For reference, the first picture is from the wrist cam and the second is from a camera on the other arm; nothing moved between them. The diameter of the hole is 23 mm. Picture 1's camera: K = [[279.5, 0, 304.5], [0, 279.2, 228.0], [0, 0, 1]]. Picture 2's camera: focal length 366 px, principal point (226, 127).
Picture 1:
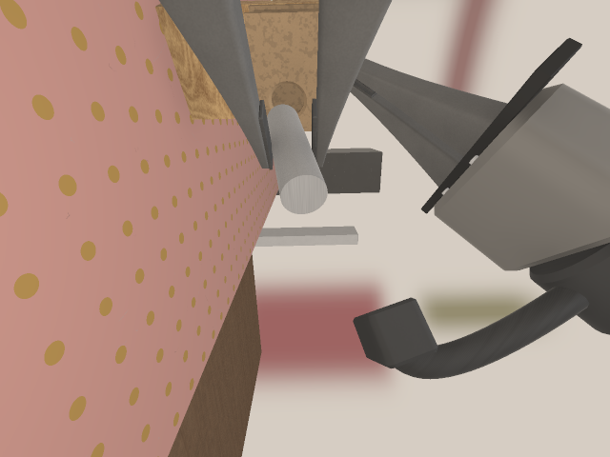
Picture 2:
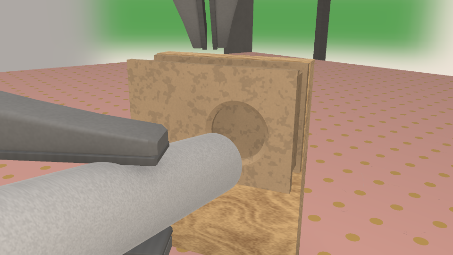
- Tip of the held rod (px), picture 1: (282, 120)
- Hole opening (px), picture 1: (287, 101)
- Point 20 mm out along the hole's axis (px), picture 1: (286, 114)
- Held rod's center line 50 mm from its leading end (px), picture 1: (293, 158)
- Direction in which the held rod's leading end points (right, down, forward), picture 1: [-0.17, -0.67, 0.72]
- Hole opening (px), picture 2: (236, 133)
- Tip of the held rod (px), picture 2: (214, 163)
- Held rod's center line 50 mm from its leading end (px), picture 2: (106, 208)
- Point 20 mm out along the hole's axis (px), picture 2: (216, 150)
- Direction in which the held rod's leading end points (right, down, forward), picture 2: [0.44, -0.11, 0.89]
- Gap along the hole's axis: 25.2 mm
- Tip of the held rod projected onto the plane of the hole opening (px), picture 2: (239, 140)
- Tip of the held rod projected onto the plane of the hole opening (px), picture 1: (284, 103)
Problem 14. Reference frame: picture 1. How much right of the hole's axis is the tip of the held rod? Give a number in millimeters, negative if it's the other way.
-2.3
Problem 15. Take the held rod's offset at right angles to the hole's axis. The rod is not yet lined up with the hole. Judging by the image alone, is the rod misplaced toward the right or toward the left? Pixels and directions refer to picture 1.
Toward the left
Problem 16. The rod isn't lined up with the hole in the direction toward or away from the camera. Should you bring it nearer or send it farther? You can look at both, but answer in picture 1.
Nearer
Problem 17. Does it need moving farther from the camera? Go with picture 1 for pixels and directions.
No.
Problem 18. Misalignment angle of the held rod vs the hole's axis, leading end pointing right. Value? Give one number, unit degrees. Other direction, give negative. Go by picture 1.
-8.3
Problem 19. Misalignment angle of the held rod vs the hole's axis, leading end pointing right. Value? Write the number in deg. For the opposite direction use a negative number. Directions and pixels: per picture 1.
-8.3
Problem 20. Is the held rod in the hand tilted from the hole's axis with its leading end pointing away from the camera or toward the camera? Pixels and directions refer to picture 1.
Away
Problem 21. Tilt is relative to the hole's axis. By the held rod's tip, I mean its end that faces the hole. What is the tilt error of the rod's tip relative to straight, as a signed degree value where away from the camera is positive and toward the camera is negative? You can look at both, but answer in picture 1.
+5.9°
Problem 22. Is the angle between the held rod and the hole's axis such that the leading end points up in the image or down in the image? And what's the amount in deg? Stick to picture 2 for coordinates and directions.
Down, 9.1°
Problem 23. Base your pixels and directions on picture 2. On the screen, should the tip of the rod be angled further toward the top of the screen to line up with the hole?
Yes
